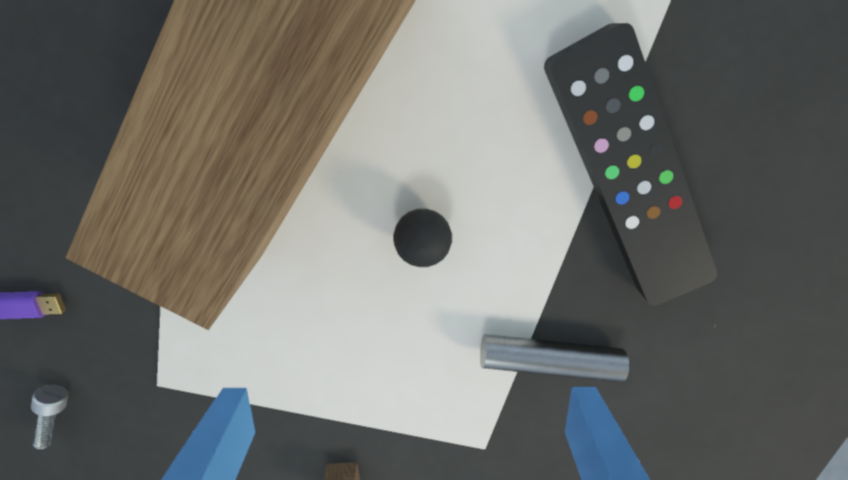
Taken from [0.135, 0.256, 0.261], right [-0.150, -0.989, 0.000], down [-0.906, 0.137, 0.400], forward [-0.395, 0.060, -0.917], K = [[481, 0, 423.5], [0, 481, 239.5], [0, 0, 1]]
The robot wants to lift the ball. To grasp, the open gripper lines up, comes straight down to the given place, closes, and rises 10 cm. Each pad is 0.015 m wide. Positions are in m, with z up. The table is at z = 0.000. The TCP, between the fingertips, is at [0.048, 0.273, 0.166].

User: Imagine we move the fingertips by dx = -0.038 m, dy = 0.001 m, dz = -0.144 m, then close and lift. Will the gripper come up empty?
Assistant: Yes.
